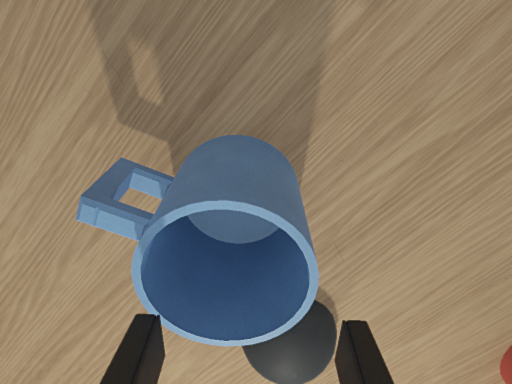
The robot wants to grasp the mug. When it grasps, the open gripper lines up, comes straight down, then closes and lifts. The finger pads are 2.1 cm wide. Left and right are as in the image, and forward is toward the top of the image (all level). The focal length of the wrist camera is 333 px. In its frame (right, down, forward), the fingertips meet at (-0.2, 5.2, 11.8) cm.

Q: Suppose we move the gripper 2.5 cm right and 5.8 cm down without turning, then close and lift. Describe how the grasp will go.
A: It's held firmly, and lifts cleanly.

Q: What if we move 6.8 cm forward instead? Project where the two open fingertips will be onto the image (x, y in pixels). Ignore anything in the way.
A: (130, 152) and (367, 159)

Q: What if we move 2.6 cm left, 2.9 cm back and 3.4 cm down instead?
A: (135, 319) and (263, 323)
